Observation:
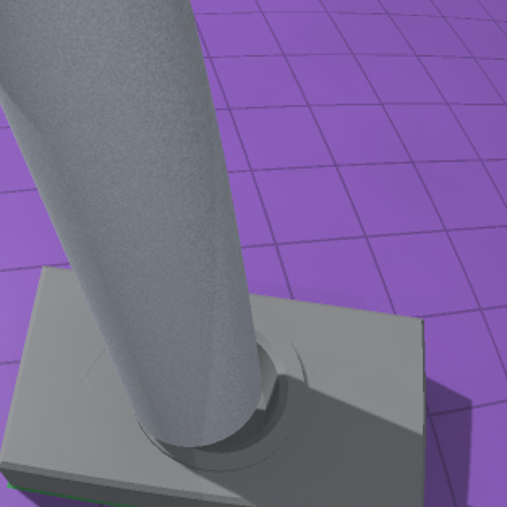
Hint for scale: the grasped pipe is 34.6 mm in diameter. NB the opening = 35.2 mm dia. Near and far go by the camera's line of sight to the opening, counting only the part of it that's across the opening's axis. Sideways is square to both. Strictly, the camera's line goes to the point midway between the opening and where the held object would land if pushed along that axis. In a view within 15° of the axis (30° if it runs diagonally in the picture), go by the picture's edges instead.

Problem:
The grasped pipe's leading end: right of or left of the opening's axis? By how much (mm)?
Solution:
5.2 mm left
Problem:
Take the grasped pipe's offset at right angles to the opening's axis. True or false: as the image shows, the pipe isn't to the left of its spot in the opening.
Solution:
False
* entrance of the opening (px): (218,383)
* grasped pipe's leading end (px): (195,388)
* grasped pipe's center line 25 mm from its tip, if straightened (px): (206,352)
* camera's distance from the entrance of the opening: 18.9 cm
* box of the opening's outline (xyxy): [154, 324, 281, 445]
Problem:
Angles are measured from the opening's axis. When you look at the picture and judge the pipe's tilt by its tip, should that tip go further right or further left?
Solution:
The tip should go further left.
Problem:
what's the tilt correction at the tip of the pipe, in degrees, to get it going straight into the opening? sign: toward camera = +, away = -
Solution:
-9.6°
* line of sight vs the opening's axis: 21.2°
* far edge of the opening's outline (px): (236,327)
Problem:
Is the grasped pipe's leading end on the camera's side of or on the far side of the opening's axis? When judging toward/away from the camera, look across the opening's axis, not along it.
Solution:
camera's side
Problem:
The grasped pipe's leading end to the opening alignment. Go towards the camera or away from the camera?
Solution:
away
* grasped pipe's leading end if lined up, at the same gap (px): (221,374)
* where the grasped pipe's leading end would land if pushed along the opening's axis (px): (193,396)
